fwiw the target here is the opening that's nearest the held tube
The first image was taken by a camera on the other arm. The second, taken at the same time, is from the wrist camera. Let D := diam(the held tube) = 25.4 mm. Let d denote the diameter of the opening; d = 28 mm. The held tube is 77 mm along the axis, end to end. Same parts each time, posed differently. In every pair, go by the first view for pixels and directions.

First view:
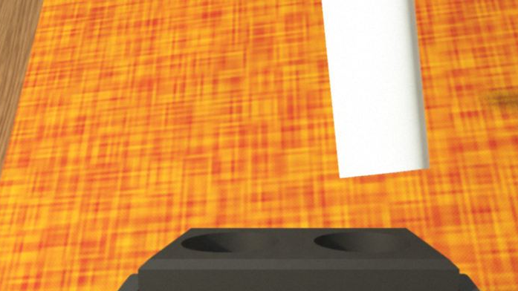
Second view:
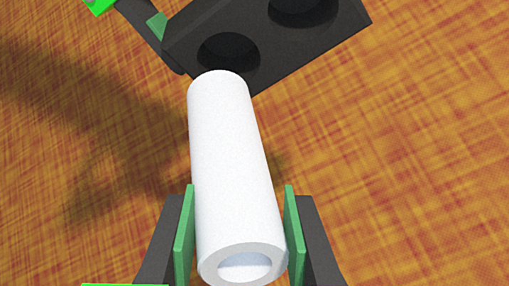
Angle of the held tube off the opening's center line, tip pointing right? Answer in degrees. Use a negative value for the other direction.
7

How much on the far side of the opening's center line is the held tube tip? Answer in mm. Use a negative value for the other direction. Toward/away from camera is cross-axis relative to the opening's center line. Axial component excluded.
2.3
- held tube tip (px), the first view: (384, 173)
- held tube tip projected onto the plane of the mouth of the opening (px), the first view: (382, 240)

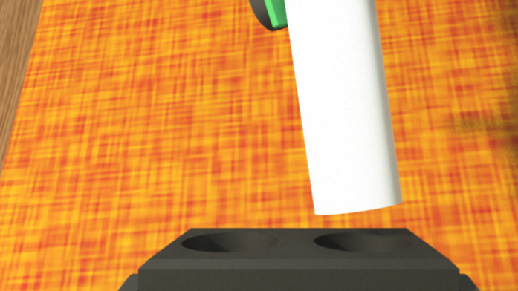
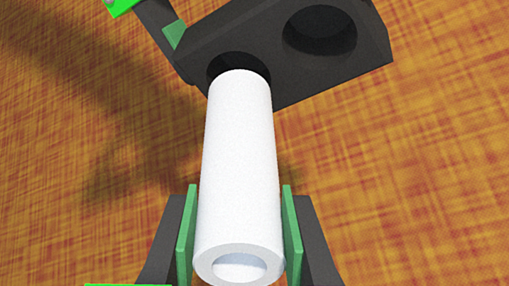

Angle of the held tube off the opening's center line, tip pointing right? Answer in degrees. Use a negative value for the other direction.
9

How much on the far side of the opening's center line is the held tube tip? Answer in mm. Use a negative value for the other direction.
2.1
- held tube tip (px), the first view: (358, 207)
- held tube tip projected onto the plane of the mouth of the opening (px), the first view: (357, 239)

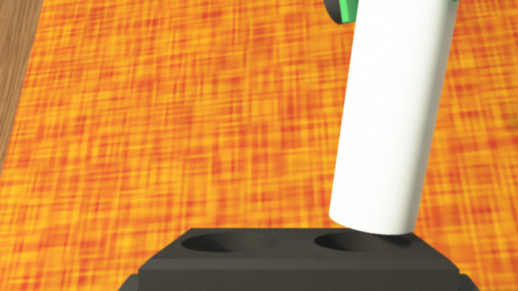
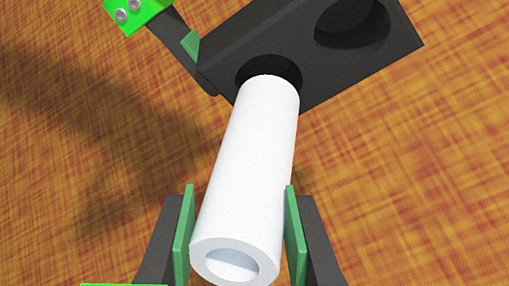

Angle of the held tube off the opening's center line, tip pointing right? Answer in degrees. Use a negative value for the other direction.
-8

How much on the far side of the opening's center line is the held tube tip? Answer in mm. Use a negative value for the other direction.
4.4
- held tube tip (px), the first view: (371, 219)
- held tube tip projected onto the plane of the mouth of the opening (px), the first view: (371, 238)

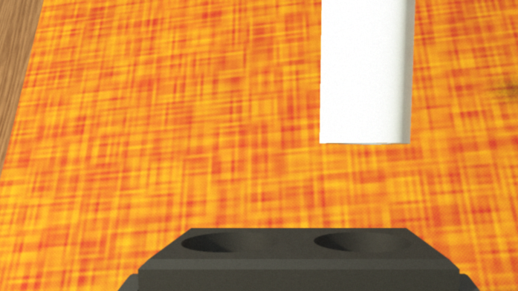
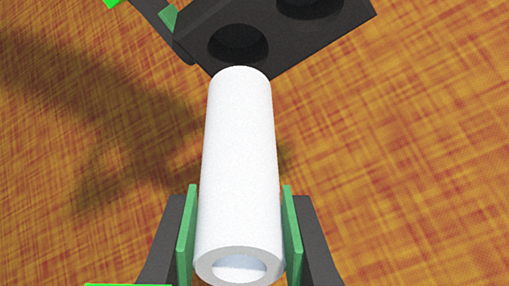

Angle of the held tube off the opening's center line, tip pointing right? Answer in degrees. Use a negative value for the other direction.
0

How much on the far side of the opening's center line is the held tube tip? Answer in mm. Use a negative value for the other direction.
1.9
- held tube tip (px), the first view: (364, 143)
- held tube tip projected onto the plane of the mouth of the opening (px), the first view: (362, 239)

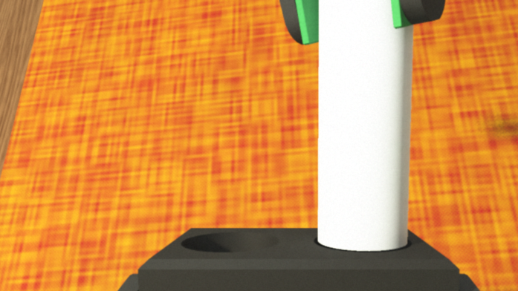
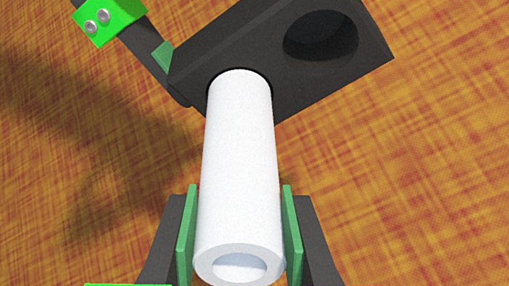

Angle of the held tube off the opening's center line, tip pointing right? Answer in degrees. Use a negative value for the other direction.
0

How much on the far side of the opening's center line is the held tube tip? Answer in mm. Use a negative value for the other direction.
0.0
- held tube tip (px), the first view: (362, 240)
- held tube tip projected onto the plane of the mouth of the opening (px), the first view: (362, 241)
